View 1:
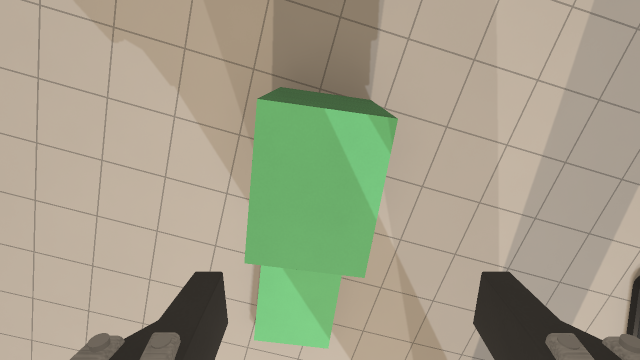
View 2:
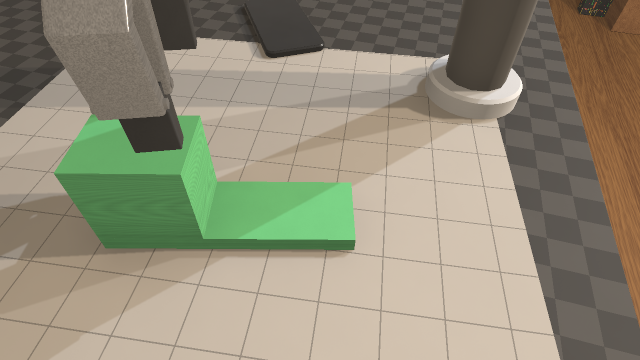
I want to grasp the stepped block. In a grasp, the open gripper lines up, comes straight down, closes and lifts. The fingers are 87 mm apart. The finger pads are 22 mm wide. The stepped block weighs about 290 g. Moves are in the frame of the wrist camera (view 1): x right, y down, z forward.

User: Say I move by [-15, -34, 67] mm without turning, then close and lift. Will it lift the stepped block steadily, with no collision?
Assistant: Yes

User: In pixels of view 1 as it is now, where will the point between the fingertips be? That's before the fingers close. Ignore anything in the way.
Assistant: [312, 193]
